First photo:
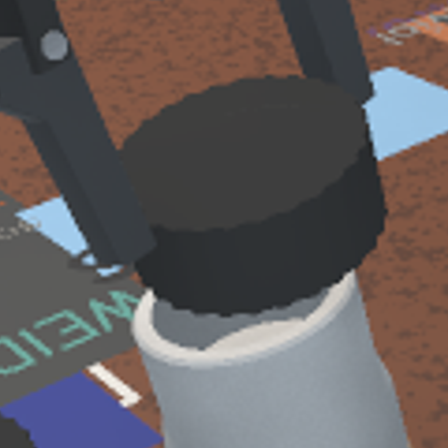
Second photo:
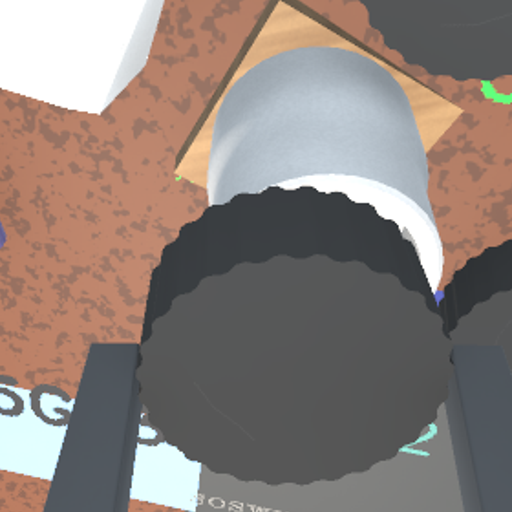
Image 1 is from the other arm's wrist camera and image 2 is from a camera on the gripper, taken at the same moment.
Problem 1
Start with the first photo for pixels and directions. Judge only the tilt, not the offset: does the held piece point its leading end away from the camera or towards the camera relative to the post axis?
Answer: away
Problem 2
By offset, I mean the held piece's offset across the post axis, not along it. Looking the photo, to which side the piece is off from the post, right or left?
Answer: Right
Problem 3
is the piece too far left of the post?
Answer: no
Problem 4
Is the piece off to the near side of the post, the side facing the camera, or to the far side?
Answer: far
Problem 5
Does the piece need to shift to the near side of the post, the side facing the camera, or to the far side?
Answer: near
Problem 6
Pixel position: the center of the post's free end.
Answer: x=241, y=294
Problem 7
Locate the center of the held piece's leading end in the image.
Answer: x=259, y=233
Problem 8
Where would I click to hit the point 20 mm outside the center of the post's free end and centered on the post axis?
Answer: x=213, y=203
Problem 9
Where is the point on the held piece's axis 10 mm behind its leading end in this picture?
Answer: x=247, y=189
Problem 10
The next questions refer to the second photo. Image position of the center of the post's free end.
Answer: x=322, y=276
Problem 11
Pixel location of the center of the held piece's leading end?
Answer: x=285, y=307
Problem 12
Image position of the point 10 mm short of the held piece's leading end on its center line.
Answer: x=289, y=345
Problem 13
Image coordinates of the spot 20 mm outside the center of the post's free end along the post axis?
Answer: x=329, y=356
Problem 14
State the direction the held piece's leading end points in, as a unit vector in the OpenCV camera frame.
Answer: [0.01, -0.59, 0.81]
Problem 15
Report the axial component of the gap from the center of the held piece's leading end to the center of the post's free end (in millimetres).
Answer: 9.7
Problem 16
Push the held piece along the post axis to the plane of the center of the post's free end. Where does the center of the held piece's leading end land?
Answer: x=284, y=271
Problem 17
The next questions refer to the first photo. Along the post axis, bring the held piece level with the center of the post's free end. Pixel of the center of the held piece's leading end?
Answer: x=272, y=276
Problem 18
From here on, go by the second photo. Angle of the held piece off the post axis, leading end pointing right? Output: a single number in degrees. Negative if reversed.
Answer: -3
